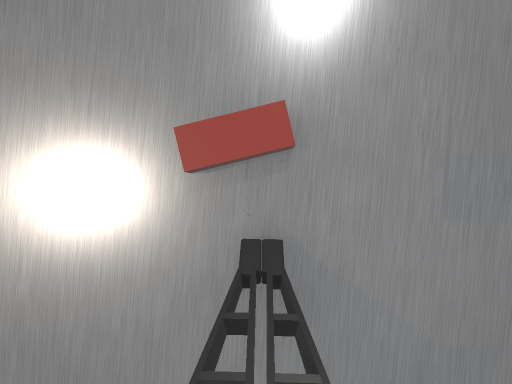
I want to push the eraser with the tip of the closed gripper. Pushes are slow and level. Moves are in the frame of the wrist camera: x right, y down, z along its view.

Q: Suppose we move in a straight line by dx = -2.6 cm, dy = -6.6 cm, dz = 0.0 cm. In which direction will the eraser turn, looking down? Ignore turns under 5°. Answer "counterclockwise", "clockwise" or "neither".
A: clockwise
